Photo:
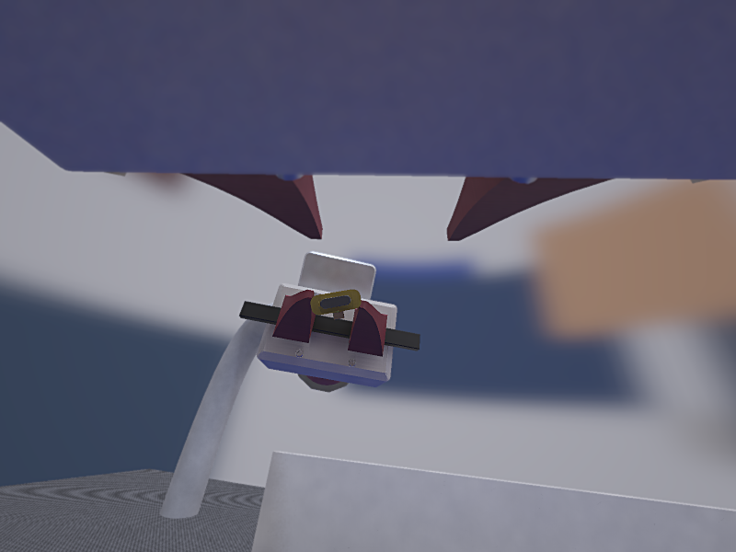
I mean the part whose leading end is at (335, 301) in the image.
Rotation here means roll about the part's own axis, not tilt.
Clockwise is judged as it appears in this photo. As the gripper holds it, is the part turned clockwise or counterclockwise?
Counterclockwise
